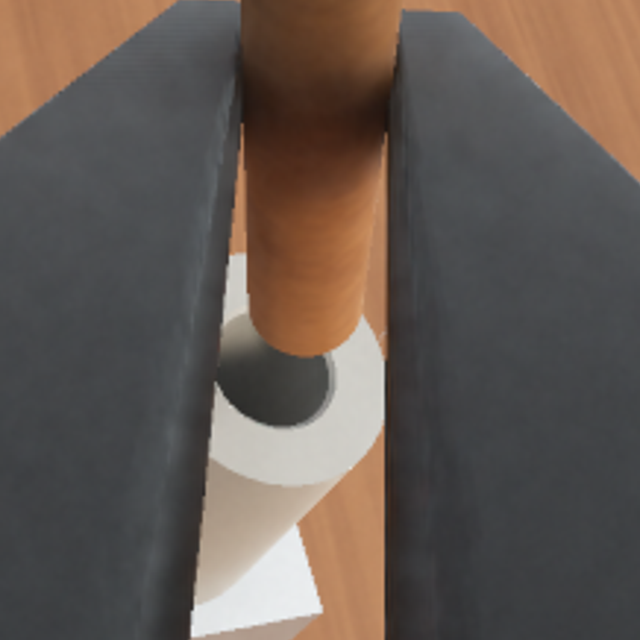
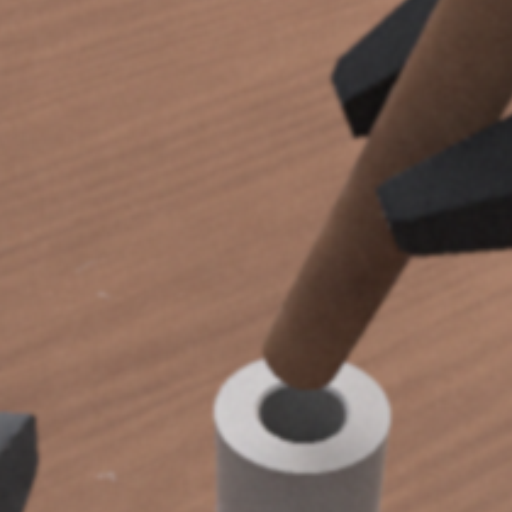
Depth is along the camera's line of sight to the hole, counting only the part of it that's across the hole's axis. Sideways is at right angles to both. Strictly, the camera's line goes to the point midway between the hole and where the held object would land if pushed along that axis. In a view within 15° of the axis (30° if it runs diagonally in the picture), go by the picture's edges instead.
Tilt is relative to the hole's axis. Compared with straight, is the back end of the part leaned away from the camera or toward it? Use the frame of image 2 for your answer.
Toward the camera
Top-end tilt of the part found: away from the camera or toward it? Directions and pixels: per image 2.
The top end is tilted 16° toward the camera.
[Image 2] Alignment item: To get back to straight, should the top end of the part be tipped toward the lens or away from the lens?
The top end should be tipped 16° away from the lens.
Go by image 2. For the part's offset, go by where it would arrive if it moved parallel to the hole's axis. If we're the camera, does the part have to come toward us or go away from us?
away from us
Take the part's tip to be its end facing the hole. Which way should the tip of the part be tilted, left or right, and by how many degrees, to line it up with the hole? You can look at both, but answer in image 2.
Right, 16 degrees
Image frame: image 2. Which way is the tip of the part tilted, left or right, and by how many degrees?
Left, 16 degrees
